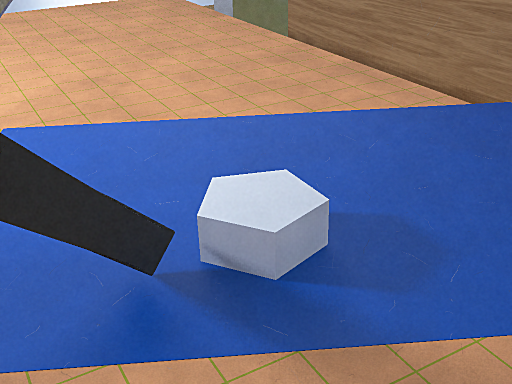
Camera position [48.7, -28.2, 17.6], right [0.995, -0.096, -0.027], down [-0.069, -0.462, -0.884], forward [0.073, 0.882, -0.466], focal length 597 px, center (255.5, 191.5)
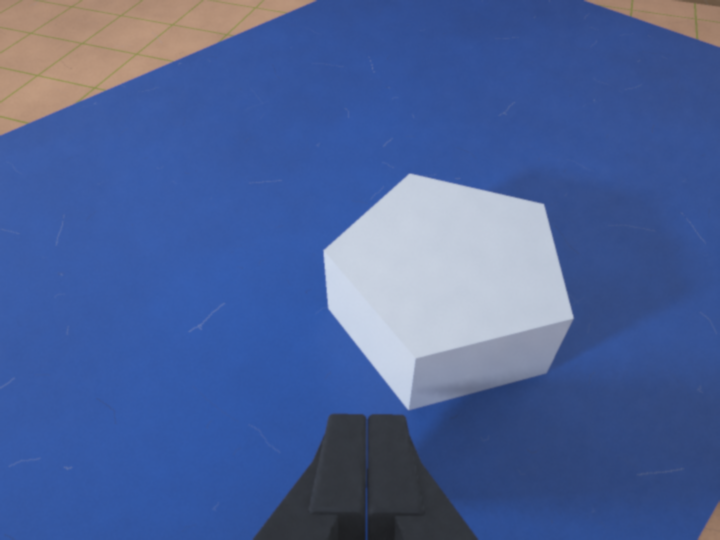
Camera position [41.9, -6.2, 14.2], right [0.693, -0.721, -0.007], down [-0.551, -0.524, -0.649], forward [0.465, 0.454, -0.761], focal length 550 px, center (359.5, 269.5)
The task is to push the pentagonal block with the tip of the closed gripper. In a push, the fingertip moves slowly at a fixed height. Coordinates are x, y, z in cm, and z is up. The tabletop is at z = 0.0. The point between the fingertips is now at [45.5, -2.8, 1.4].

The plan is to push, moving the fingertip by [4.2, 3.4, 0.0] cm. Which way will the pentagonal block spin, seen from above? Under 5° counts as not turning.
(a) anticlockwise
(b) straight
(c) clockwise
c

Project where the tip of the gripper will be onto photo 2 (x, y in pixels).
[380, 284]

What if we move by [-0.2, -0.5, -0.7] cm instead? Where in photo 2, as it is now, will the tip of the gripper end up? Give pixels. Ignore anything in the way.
[376, 498]

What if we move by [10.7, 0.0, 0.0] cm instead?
[593, 228]

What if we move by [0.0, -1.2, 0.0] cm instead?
[404, 500]
